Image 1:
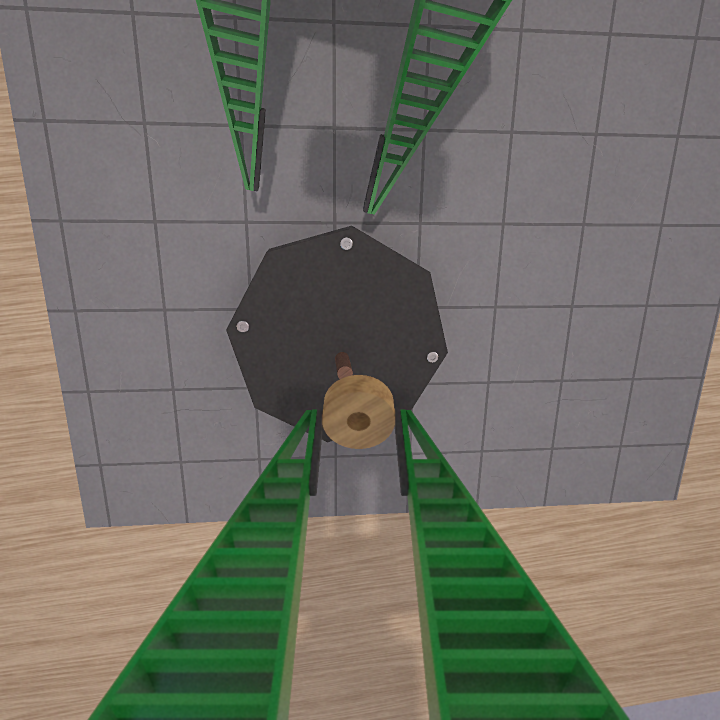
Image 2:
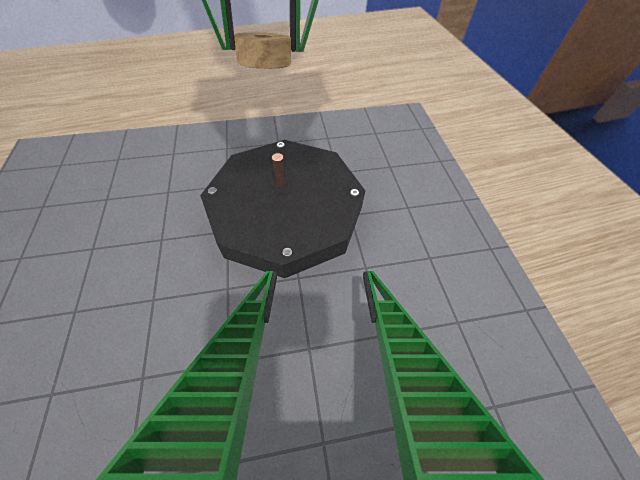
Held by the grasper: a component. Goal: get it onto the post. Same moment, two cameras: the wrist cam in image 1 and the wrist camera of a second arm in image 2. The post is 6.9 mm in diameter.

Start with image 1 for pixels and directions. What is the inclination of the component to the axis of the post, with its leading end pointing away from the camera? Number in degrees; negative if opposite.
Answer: -14
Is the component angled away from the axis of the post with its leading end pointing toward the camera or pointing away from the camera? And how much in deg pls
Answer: 14° toward
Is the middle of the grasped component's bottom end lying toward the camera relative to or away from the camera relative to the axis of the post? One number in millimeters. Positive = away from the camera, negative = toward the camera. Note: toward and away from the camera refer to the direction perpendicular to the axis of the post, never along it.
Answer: -10
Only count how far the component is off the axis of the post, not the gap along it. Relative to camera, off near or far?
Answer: Near
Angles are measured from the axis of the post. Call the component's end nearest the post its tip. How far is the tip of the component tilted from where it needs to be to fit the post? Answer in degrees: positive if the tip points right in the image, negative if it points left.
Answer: +8°
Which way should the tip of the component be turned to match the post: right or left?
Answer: Left
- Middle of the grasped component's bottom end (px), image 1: (358, 403)
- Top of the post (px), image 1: (345, 373)
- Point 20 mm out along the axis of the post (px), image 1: (348, 389)
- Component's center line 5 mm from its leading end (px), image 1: (358, 412)
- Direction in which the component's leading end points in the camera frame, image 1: [0.00, -0.53, 0.85]
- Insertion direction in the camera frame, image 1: [-0.09, -0.30, 0.95]
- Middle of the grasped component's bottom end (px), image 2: (264, 62)
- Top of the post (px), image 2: (277, 157)
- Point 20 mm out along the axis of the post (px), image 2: (273, 129)
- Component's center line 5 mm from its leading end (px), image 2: (263, 49)
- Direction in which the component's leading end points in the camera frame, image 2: [-0.06, 0.76, 0.65]
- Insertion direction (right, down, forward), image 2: [-0.01, 0.55, 0.83]
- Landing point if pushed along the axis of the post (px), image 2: (278, 169)
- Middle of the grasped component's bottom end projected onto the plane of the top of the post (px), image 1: (346, 350)
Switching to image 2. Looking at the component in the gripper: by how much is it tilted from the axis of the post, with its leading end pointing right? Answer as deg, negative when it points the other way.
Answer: -5
